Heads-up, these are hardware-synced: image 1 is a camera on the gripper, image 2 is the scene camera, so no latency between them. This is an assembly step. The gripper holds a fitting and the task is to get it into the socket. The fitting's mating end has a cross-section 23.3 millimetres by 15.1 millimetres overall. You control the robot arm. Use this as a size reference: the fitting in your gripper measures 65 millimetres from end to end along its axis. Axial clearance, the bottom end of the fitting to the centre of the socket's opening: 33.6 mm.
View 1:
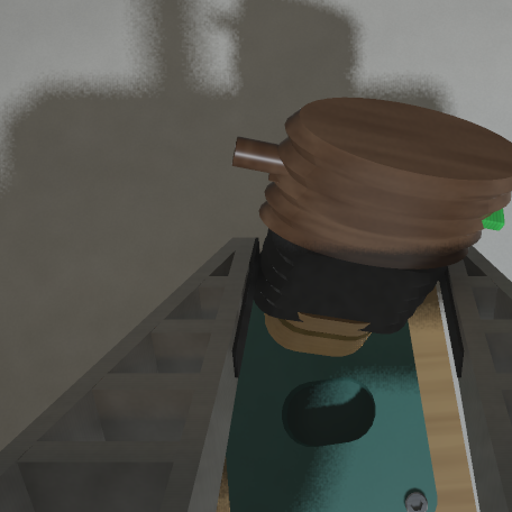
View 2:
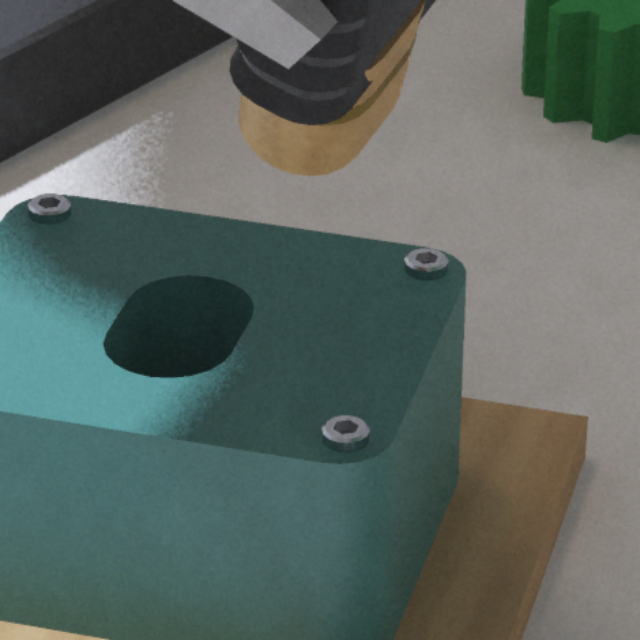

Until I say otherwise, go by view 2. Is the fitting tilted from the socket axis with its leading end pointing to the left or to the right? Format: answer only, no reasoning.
Left

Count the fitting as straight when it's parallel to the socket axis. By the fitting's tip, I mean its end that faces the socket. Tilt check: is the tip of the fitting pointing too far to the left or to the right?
left

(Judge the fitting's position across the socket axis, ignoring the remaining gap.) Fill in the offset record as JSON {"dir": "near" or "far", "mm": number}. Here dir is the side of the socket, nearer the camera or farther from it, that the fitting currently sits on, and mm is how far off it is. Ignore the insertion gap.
{"dir": "near", "mm": 6}

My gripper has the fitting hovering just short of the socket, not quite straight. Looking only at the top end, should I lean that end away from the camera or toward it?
Away from the camera.

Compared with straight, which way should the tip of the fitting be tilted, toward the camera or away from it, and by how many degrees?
Toward the camera, 21°

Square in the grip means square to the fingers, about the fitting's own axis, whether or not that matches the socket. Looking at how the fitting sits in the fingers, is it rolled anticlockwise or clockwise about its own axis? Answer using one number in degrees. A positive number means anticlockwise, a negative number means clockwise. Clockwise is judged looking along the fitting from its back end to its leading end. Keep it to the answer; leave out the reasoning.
-2

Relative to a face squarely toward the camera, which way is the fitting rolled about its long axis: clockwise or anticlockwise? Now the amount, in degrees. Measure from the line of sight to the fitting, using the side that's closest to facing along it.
Clockwise, 19°

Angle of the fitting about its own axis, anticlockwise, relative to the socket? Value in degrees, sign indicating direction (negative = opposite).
-12
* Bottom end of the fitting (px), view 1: (315, 323)
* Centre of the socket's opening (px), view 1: (328, 411)
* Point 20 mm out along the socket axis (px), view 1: (325, 409)
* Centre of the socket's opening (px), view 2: (179, 325)
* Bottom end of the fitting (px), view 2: (318, 107)
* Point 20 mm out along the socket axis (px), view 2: (176, 185)
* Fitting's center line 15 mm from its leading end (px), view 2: (339, 21)
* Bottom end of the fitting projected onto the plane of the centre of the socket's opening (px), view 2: (316, 349)
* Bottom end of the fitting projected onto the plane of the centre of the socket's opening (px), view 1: (322, 341)
